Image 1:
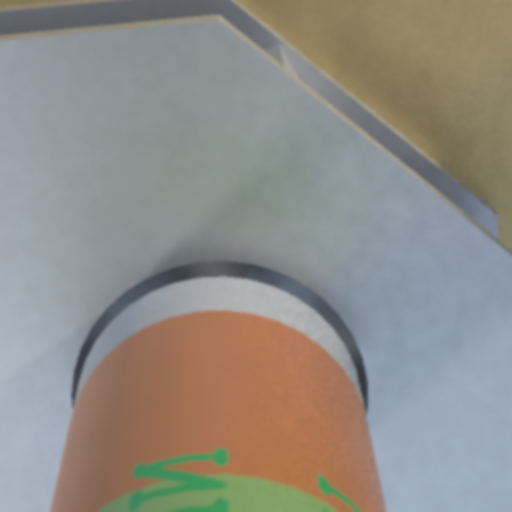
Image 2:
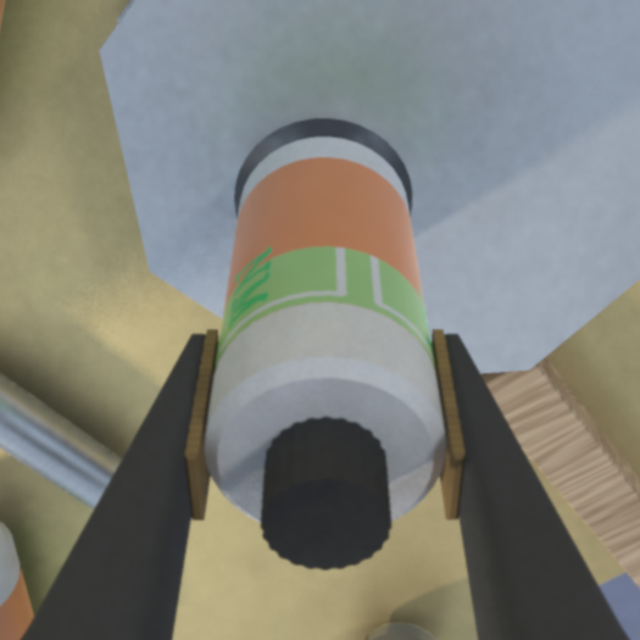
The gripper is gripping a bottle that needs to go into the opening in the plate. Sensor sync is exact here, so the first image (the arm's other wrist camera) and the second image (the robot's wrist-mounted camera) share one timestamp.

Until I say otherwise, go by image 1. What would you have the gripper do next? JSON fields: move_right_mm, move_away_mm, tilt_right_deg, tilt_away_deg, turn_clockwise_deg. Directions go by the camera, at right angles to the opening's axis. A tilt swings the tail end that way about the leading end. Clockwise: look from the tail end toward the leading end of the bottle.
{"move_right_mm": 0.1, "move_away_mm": 0.9, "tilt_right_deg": 0, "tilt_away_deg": 0, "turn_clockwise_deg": 0}
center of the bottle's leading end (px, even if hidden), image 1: [219, 400]
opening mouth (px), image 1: [219, 399]
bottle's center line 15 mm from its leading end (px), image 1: [218, 467]
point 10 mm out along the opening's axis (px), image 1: [220, 441]
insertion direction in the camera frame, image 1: [0.00, -0.24, 0.97]
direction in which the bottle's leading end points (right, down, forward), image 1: [0.00, -0.24, 0.97]
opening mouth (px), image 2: [323, 202]
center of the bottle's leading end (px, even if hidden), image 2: [323, 211]
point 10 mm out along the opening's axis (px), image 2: [323, 225]
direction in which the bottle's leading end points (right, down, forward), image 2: [-0.01, -0.57, 0.82]
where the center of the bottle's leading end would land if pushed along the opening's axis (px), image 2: [323, 206]
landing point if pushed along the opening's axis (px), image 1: [219, 392]

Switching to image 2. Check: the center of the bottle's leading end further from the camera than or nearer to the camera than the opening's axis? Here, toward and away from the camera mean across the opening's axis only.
further

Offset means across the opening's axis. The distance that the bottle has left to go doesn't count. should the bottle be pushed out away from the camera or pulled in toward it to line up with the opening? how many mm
pulled in toward the camera, 0.9 mm
